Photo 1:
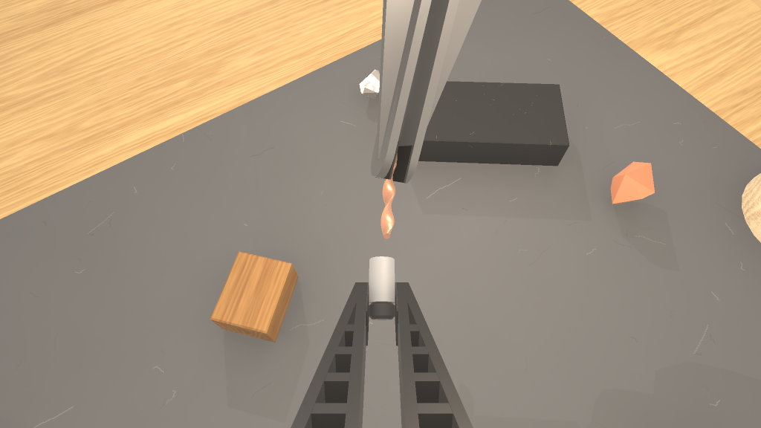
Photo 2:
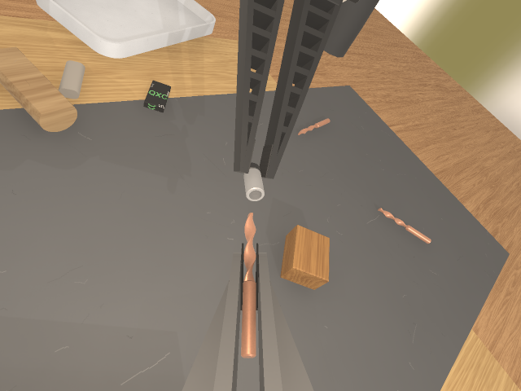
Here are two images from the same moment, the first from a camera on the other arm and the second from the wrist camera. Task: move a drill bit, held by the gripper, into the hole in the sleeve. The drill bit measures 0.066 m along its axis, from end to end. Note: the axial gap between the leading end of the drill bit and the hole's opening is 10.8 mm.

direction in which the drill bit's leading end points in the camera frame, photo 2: [-0.01, -0.79, 0.62]
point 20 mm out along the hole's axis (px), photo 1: [381, 211]
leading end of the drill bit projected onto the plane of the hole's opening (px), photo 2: [248, 201]
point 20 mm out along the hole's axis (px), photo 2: [259, 222]

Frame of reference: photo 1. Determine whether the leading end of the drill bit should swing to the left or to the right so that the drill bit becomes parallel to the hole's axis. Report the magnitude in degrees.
2.8 degrees right

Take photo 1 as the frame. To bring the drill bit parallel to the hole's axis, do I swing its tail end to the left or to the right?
left
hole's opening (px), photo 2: [255, 195]

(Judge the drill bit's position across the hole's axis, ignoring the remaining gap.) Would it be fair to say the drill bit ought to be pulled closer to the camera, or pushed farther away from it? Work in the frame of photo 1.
pulled

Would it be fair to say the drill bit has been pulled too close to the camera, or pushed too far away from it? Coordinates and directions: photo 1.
pushed
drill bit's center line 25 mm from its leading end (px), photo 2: [249, 258]
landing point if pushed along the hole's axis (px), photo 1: [386, 261]

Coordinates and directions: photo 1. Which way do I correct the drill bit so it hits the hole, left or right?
left
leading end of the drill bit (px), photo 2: [250, 215]
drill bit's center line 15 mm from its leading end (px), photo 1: [388, 204]
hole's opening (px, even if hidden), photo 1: [381, 258]
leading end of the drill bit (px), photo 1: [386, 236]

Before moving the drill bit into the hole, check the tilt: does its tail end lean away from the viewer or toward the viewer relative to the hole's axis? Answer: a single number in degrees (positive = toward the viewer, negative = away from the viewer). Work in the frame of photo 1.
-10.2

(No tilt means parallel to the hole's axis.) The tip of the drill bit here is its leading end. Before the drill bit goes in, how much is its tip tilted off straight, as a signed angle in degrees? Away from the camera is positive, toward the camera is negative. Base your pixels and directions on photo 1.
-10.2°

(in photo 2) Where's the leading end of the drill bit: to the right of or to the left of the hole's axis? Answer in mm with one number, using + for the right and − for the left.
-4.3

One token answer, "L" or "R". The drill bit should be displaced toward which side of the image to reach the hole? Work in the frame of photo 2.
R
